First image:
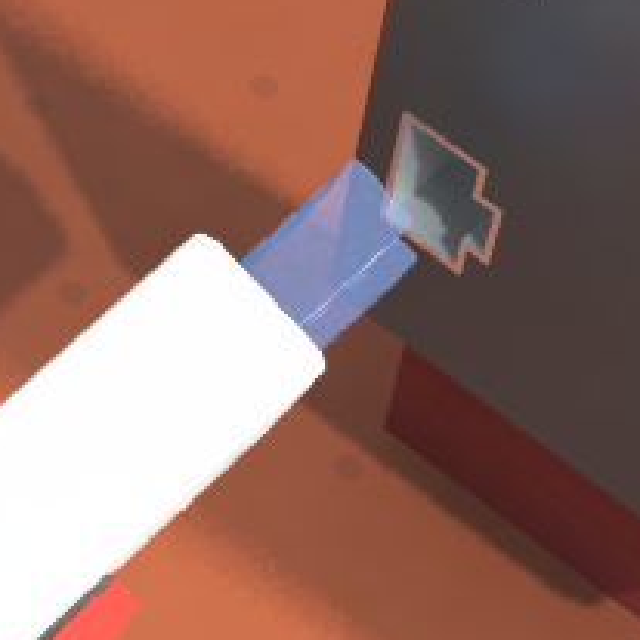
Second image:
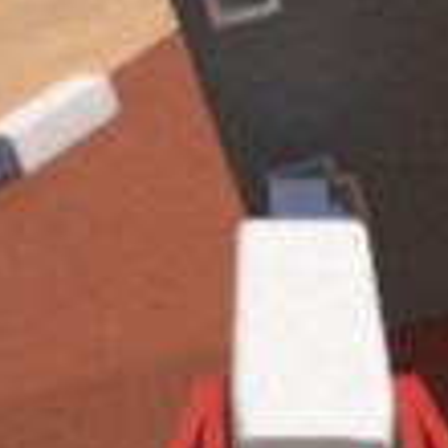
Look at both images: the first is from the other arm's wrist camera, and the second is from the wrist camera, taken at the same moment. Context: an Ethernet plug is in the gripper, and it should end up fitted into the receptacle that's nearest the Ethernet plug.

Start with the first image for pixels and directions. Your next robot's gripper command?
Turn the Ethernet plug 18° counterclockwise, as seen from its back end. Move the Ethernet plug 2 mm toward the bottom of the picture and 2 mm to the far side. Then push it straight in.
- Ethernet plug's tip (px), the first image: (359, 219)
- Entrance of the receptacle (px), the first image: (432, 193)
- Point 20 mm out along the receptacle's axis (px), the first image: (270, 340)
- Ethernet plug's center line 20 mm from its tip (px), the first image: (192, 369)
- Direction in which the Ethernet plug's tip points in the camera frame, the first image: [0.67, -0.64, 0.37]
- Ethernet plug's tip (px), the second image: (297, 222)
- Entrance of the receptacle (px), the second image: (313, 211)
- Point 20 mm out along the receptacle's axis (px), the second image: (319, 286)
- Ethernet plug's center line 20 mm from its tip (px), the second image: (302, 303)
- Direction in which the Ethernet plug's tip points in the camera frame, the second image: [0.01, -0.26, 0.96]
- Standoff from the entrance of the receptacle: 8 mm
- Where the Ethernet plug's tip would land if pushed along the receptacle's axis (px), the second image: (296, 195)
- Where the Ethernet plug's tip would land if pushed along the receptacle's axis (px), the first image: (424, 161)
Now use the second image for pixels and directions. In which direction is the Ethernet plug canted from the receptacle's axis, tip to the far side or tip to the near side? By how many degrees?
0°
